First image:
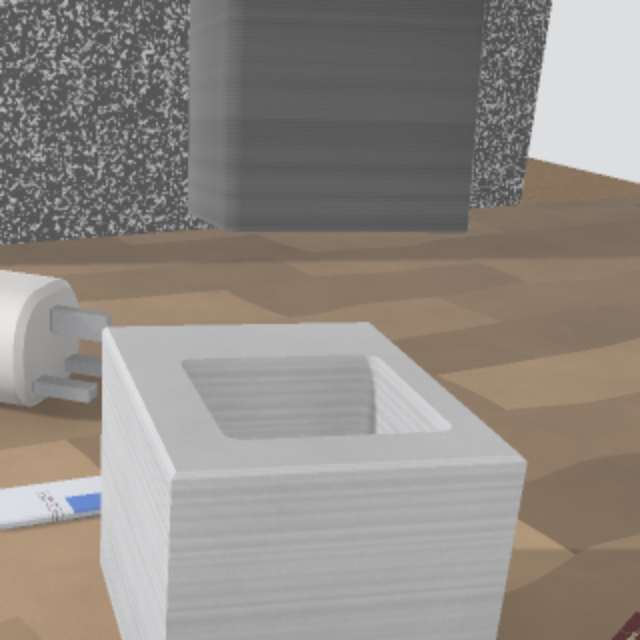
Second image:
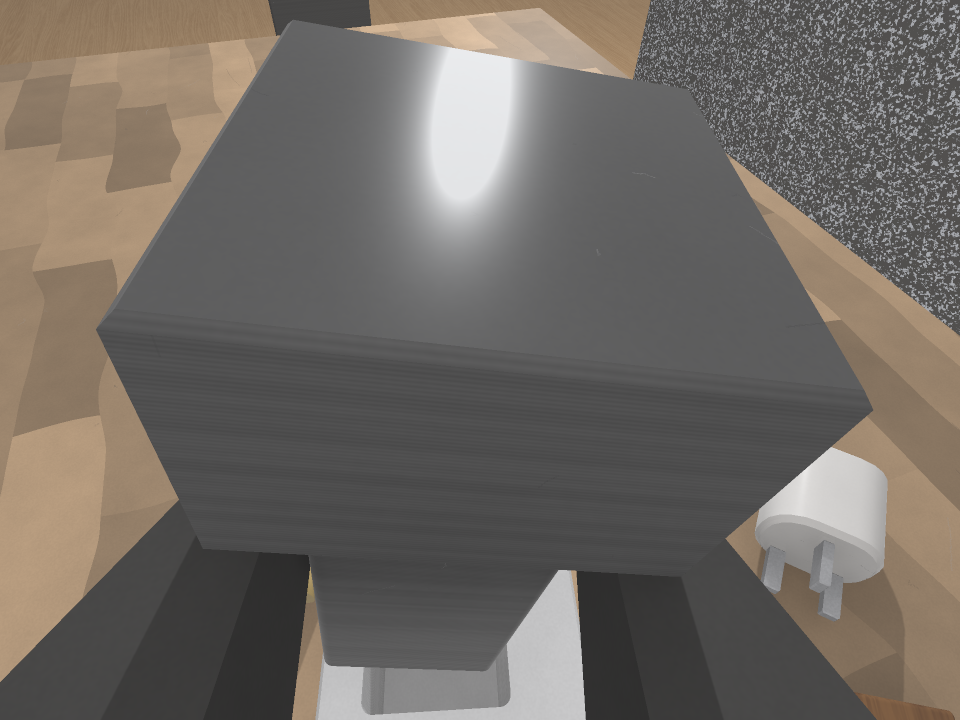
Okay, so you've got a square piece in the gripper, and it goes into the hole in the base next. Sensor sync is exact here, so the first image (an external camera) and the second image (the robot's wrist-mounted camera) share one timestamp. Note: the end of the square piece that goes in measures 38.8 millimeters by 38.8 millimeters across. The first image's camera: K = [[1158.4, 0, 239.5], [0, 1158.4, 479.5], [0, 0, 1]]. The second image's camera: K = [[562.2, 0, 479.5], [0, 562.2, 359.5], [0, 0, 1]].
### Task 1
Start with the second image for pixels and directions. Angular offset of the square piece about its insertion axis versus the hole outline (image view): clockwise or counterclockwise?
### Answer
clockwise

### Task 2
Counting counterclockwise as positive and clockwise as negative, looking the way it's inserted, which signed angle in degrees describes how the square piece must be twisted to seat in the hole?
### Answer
3°

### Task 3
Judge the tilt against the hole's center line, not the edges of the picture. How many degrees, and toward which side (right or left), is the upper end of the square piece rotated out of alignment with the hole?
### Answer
8° to the right

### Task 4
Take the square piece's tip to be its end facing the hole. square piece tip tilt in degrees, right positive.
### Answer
-8

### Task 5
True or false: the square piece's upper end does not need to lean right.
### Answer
true

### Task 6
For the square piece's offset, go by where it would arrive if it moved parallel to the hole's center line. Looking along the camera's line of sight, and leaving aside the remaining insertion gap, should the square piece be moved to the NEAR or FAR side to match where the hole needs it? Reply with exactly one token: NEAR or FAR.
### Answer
NEAR

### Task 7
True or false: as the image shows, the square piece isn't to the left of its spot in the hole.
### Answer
False

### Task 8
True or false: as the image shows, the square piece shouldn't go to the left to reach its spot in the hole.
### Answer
True

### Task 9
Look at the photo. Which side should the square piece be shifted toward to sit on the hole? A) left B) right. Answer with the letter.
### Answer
B
